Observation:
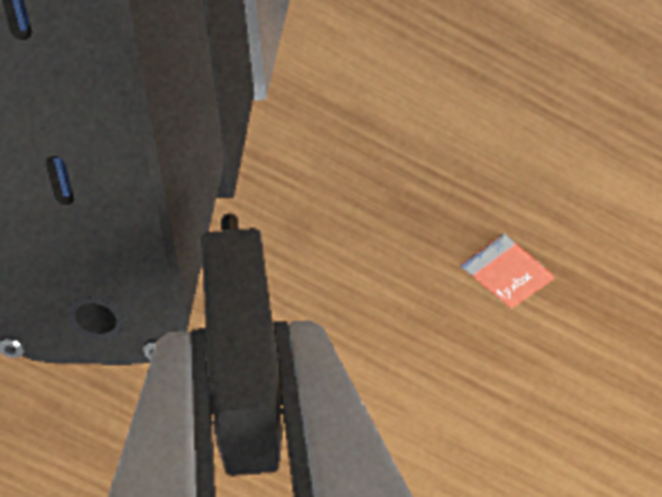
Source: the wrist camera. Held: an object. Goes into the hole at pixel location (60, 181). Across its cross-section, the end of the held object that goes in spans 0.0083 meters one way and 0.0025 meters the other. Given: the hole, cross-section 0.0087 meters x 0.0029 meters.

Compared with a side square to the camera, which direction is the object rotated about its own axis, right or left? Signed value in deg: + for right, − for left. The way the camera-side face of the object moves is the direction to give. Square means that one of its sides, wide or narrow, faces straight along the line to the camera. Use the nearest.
0
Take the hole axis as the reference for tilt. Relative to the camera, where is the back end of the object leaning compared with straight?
Toward the camera
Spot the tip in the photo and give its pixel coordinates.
(231, 236)
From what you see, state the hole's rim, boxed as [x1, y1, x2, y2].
[45, 156, 74, 205]
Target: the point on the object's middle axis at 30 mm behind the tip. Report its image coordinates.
(244, 388)
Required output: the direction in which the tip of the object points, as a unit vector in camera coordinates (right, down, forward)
[-0.04, -0.54, 0.84]
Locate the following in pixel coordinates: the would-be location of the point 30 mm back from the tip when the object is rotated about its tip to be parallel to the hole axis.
(198, 403)
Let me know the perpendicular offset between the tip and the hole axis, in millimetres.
25.0 mm
